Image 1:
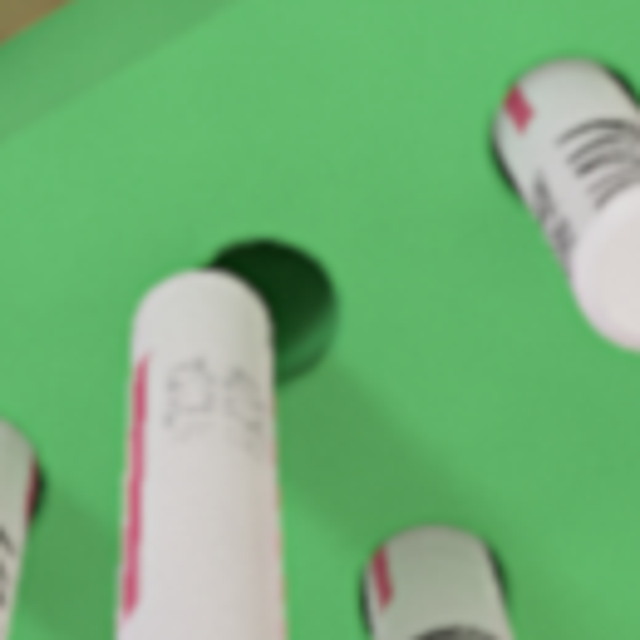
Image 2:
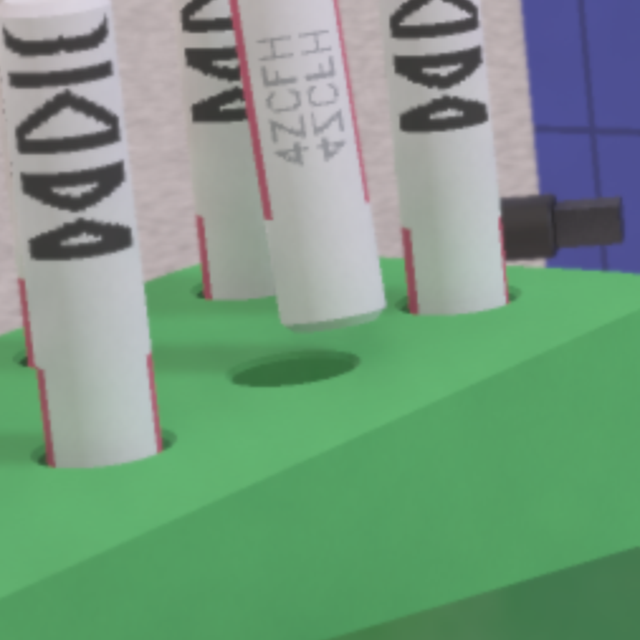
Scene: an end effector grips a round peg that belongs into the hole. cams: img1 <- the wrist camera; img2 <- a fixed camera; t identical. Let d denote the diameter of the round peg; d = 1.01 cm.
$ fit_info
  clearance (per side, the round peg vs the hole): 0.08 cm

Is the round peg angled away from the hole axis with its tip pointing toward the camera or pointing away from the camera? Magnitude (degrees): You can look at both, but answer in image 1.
toward, 9°
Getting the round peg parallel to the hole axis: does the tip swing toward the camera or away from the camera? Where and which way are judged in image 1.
away
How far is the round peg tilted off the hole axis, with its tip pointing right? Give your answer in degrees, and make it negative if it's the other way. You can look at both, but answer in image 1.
0
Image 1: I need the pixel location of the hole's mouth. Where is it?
(263, 316)
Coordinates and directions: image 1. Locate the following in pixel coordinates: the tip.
(201, 329)
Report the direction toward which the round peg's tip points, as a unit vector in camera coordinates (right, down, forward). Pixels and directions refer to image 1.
[0.00, -0.45, 0.89]
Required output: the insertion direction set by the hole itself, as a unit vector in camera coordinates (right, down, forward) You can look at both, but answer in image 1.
[0.00, -0.31, 0.95]
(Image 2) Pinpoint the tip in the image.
(335, 325)
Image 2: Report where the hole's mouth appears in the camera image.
(292, 368)
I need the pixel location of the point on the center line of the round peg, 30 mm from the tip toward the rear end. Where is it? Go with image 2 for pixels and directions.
(286, 17)
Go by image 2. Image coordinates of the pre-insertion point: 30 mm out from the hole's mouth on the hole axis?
(259, 62)
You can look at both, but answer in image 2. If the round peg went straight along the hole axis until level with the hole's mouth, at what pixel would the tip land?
(338, 358)
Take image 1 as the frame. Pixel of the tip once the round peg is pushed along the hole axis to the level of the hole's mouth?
(201, 317)
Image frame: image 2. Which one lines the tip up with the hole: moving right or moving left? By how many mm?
left, 4 mm
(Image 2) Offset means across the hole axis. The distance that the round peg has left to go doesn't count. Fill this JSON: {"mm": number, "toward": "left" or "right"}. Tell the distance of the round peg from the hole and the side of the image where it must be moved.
{"mm": 4, "toward": "left"}
